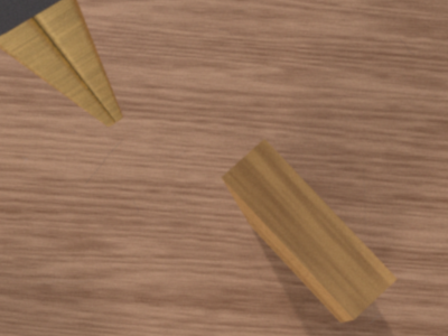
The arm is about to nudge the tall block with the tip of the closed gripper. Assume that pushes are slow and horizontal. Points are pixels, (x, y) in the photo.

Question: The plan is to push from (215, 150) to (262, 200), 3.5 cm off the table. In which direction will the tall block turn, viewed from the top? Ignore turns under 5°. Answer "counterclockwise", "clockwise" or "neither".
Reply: neither
